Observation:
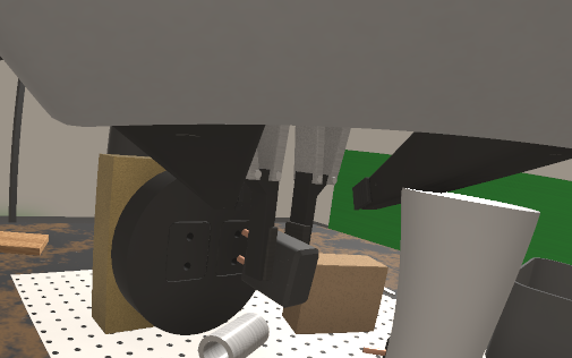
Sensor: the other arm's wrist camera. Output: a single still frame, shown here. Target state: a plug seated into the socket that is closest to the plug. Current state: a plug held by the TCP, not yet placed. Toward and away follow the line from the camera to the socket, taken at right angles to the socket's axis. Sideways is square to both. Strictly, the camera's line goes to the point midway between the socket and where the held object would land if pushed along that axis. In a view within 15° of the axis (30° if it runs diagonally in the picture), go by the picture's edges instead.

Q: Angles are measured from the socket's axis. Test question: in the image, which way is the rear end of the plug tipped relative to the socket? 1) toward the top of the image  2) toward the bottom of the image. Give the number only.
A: 2
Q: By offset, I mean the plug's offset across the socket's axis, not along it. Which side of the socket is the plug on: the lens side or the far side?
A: the far side
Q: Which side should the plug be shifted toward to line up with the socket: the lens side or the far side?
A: the lens side
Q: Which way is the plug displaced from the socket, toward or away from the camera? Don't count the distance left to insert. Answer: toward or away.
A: away
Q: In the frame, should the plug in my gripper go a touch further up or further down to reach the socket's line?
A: down
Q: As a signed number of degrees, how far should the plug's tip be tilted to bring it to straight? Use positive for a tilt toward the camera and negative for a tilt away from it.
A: -2°
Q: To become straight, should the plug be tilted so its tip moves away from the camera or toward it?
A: It should be tilted so its tip moves away from the camera.
